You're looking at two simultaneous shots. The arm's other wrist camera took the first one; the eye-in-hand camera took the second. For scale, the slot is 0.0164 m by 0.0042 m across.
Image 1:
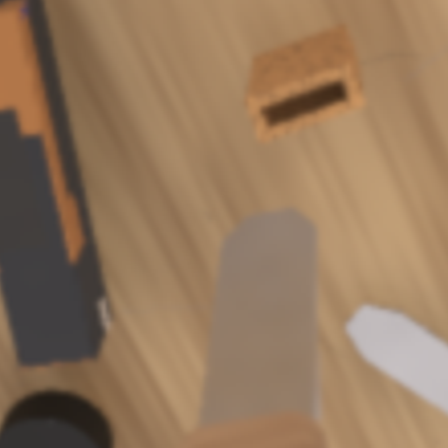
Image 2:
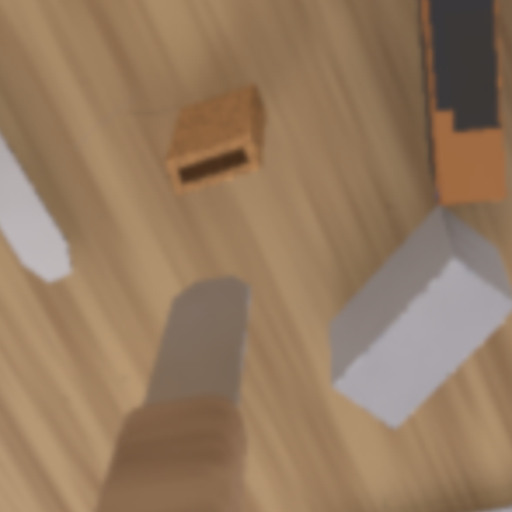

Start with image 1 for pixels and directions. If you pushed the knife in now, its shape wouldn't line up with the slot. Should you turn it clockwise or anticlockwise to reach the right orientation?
Turn it anticlockwise.

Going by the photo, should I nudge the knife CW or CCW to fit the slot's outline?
Nudge it 9° CCW.

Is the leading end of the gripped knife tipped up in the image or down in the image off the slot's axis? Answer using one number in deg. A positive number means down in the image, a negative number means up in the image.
-7

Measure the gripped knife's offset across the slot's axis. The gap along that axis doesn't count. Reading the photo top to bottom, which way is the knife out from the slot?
Toward the bottom

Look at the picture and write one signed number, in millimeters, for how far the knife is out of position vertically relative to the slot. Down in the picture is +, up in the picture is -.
+1.4 mm

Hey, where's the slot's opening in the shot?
[304, 103]

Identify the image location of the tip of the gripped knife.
[271, 213]

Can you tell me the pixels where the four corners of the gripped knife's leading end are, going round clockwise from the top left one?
[248, 215], [293, 207], [294, 211], [249, 219]

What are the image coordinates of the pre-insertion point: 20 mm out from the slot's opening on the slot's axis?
[303, 131]

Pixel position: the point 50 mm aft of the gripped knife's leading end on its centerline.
[260, 397]

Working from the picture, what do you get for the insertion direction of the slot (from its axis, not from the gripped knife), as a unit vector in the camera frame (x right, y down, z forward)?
[-0.06, -0.39, 0.92]

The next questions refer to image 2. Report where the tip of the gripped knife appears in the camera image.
[215, 280]

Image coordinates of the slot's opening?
[213, 165]

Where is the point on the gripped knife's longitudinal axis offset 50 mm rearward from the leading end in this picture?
[192, 397]

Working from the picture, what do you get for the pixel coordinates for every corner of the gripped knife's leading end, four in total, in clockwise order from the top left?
[196, 281], [233, 275], [234, 278], [197, 284]

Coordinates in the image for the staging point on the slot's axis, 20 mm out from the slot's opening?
[207, 199]

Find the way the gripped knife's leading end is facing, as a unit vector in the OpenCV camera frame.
[0.00, -0.29, 0.96]

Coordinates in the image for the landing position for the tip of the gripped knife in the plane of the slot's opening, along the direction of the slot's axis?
[232, 160]

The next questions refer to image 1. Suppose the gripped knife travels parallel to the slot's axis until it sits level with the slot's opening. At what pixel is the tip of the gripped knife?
[281, 111]

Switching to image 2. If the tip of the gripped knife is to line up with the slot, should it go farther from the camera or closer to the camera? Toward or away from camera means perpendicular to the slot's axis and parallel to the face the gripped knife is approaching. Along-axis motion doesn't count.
farther
